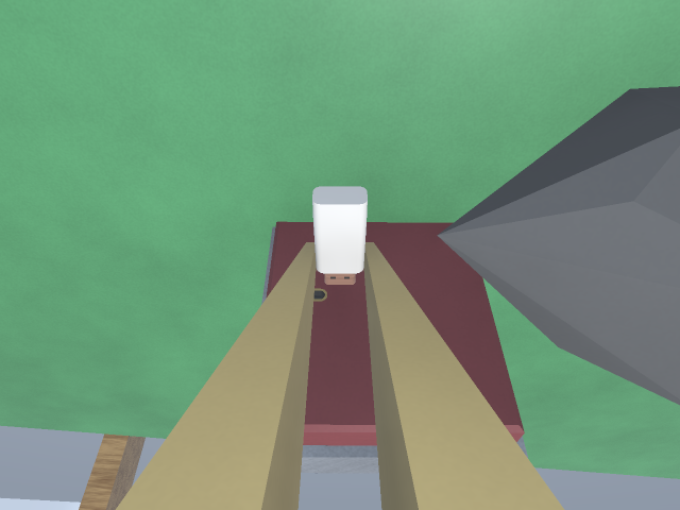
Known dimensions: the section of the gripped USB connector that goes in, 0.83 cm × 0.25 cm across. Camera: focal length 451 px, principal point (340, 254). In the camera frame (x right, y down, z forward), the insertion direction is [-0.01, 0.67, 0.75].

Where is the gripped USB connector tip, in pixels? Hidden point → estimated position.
(340, 281)

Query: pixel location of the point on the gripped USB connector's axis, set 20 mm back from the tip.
(340, 229)

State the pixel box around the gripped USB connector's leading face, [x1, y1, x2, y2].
[324, 278, 355, 285]

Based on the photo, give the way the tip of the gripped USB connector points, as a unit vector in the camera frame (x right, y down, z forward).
[0.00, 0.67, 0.75]

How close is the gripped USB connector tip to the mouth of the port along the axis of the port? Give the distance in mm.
3.0 mm

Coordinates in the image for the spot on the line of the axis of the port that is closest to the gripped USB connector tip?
(308, 288)

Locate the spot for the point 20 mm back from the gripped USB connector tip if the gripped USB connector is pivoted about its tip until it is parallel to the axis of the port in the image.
(340, 229)

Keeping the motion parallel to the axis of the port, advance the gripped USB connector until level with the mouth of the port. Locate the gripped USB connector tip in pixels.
(339, 288)

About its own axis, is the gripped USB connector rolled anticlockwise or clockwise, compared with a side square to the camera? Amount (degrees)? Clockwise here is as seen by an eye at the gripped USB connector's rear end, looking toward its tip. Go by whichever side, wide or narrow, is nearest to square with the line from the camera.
0 deg

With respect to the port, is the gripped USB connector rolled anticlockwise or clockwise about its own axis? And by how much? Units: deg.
0 deg

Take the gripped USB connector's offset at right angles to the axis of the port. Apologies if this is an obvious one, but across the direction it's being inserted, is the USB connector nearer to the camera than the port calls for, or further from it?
further

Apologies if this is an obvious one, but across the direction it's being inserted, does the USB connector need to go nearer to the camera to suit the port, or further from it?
nearer
